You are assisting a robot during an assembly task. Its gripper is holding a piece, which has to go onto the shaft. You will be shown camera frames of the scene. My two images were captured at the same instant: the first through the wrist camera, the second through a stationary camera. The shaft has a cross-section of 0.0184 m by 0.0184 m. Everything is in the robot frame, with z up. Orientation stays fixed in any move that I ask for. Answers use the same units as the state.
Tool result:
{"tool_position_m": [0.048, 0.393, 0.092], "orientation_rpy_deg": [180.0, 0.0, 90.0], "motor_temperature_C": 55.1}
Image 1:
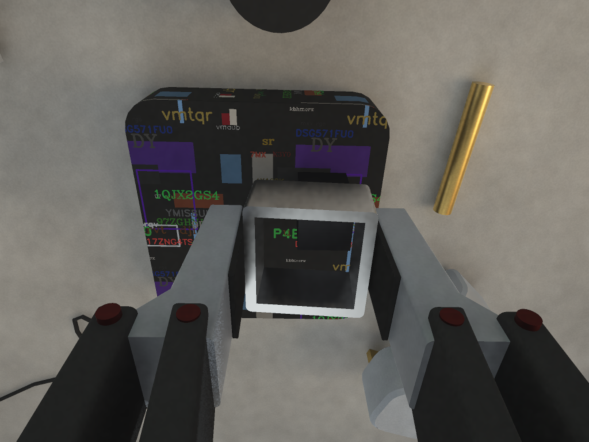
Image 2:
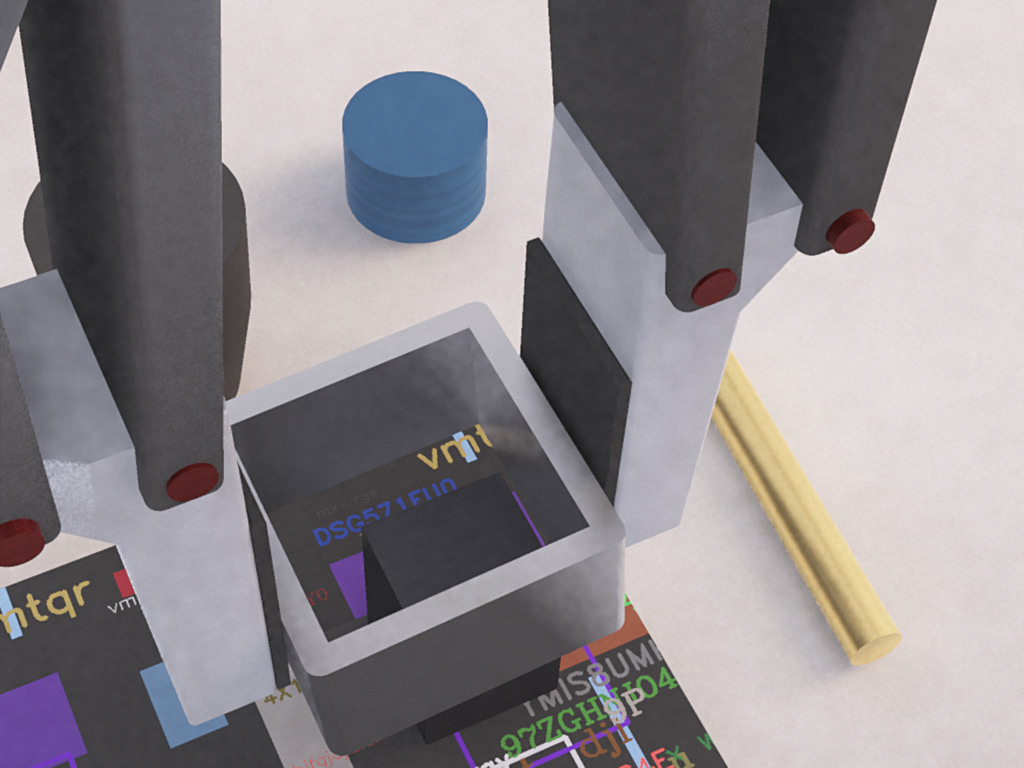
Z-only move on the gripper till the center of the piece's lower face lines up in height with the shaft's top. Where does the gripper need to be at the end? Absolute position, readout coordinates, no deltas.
[0.048, 0.393, 0.089]
